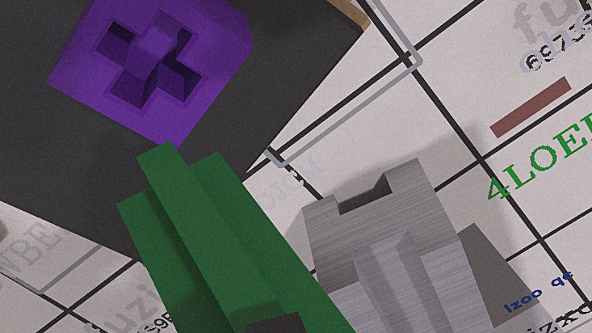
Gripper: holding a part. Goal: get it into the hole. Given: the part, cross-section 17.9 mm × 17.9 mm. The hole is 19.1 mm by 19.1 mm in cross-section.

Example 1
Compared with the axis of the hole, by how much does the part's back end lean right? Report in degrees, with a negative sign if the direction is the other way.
21
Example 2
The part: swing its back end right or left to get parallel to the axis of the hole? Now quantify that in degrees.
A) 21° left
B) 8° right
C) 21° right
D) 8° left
A
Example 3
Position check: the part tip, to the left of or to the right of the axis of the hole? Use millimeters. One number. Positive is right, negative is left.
5.9
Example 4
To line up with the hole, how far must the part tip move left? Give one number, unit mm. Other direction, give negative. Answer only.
5.9
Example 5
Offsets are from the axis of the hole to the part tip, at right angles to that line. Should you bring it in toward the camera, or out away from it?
In toward the camera
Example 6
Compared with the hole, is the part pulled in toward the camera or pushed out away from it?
Pushed out
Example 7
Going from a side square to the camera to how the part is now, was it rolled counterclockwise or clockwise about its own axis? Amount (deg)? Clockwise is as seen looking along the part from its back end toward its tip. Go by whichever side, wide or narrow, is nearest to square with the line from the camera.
3° clockwise
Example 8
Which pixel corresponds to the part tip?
(174,189)
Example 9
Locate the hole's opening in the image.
(149,65)
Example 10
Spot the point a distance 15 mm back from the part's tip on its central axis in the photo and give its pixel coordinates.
(208,246)
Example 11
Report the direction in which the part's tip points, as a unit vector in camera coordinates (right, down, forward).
[-0.46, -0.56, 0.69]
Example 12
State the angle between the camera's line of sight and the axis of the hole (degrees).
25
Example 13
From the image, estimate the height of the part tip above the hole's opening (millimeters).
28.8
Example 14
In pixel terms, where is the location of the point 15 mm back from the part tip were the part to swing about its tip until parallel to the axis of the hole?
(171,251)
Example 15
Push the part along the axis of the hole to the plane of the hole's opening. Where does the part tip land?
(178,104)
